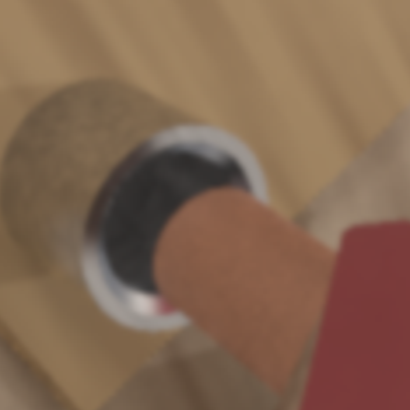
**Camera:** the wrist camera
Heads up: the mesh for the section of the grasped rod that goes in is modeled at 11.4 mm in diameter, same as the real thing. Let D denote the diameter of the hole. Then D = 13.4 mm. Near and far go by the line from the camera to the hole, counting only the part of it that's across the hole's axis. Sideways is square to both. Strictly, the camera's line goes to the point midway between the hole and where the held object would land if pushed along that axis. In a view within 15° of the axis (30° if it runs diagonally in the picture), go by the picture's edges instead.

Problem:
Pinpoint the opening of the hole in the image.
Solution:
(178, 229)

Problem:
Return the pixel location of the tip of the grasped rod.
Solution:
(214, 251)

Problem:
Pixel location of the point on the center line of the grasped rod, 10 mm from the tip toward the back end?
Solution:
(278, 300)

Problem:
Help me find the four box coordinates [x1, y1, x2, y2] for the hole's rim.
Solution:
[110, 156, 242, 301]

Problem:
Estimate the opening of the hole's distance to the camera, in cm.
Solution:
13.7 cm

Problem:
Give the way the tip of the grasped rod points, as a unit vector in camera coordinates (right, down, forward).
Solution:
[-0.59, -0.33, 0.74]

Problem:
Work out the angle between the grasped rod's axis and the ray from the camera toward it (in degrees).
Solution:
39°

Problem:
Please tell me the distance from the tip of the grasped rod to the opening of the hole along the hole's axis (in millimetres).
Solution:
6.5 mm

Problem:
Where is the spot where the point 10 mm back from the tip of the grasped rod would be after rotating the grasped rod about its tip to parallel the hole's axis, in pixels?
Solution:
(283, 294)

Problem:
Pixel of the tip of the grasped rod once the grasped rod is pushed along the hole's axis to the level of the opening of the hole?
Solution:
(173, 226)

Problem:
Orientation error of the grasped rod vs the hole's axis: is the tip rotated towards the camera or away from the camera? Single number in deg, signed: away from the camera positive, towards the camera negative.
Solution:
1

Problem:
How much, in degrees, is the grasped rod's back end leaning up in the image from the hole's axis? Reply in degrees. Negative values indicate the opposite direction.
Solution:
-3

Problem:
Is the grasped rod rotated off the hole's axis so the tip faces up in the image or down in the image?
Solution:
up

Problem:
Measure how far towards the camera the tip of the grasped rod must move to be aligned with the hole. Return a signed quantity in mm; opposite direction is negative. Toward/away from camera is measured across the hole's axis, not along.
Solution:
-0.7

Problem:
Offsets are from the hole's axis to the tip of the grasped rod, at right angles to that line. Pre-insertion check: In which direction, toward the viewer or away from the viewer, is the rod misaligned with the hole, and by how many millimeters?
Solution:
Toward the viewer, 0.7 mm
